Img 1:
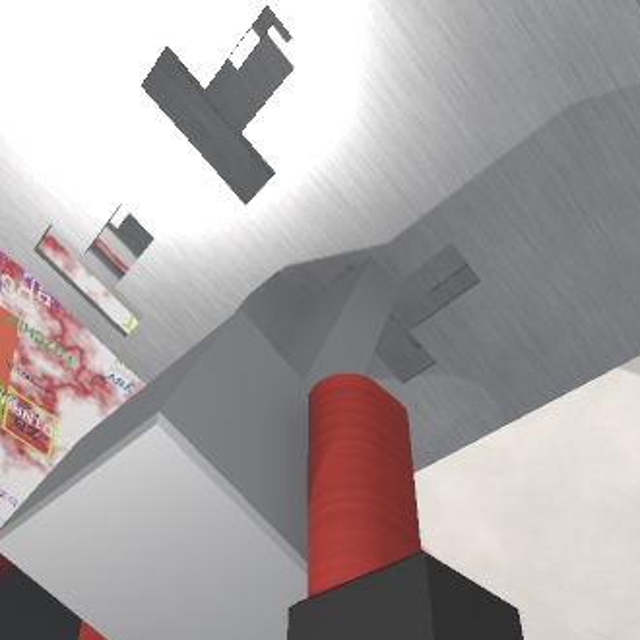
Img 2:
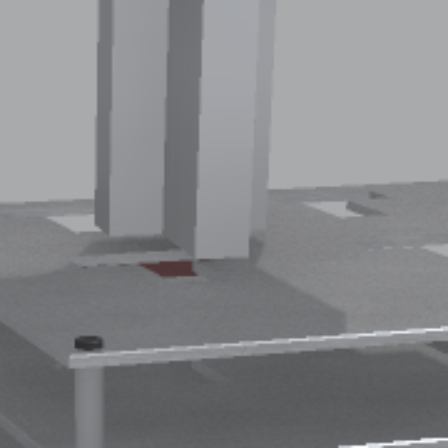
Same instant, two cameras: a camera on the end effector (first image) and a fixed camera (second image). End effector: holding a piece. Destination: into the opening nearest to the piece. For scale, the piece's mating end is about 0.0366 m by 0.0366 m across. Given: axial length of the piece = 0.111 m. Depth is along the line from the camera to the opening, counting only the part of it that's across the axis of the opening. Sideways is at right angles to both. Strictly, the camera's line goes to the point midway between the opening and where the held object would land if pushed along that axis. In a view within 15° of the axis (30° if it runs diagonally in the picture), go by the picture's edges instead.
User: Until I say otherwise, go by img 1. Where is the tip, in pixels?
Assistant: (334, 310)
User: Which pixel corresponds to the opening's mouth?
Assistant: (411, 302)
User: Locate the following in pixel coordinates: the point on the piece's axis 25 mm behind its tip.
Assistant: (311, 352)
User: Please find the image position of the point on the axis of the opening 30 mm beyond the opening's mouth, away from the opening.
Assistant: (385, 358)
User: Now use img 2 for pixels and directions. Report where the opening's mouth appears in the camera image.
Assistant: (174, 266)
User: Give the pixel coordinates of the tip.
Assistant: (196, 239)
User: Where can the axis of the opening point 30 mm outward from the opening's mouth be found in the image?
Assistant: (175, 123)
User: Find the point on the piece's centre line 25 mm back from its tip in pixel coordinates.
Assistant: (200, 125)
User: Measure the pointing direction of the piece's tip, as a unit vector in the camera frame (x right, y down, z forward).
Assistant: [-0.02, 0.93, 0.37]
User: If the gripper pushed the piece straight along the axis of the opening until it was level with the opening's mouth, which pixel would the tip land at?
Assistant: (196, 249)
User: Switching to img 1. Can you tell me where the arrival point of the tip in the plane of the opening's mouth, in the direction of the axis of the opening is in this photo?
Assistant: (337, 306)
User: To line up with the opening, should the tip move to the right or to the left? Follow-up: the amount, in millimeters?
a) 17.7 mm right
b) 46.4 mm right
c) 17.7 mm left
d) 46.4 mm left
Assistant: a
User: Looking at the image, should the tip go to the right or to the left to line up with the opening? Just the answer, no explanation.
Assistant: right
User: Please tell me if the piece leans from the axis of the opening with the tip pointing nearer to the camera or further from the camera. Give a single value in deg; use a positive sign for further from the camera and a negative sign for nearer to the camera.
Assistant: 3
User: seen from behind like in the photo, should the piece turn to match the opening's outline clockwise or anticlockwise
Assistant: anticlockwise
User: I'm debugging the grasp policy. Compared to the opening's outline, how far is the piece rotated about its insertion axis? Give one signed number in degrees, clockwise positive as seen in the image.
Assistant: 3°
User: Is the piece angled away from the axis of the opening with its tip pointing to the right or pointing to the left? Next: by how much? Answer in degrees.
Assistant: 1 degree left
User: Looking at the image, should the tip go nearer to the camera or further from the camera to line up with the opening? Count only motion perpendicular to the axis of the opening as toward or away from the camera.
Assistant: nearer
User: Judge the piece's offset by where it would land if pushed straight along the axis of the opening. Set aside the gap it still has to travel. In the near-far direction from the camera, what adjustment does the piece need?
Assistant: Move it nearer the camera.
